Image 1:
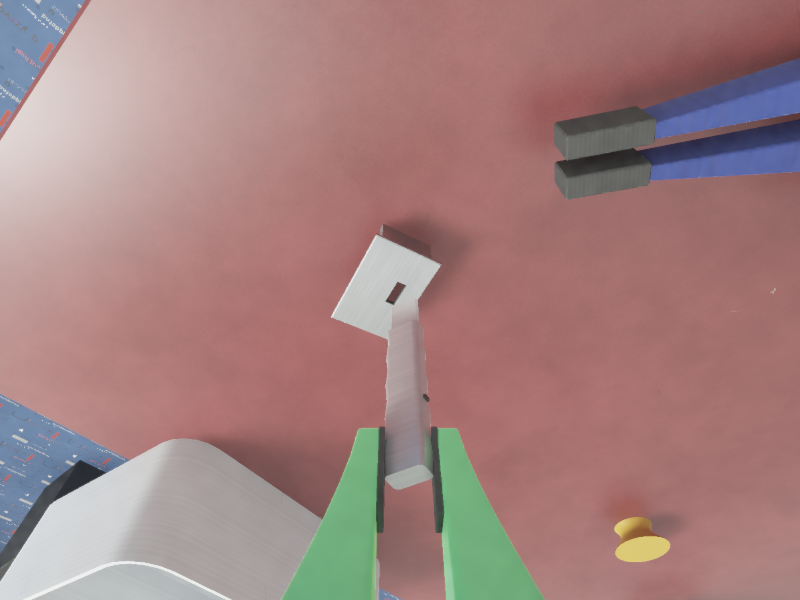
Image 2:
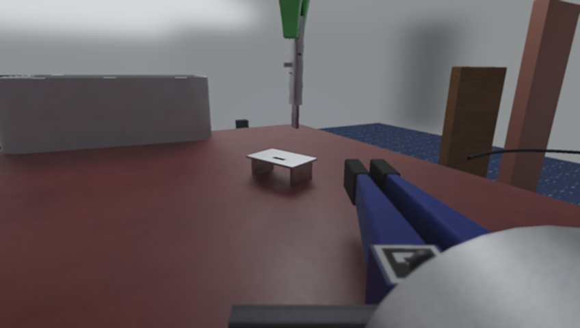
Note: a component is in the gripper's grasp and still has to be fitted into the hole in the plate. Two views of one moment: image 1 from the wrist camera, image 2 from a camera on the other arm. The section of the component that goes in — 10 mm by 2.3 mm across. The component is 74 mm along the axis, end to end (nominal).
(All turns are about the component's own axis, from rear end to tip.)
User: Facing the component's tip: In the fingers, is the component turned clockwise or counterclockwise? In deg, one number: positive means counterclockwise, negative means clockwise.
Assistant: -31
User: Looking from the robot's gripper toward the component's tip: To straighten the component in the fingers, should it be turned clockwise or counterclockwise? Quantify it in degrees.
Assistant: Clockwise, 31°
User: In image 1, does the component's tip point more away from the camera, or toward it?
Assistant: Away
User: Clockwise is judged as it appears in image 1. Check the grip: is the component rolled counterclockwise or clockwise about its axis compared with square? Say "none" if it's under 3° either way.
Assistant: Counterclockwise
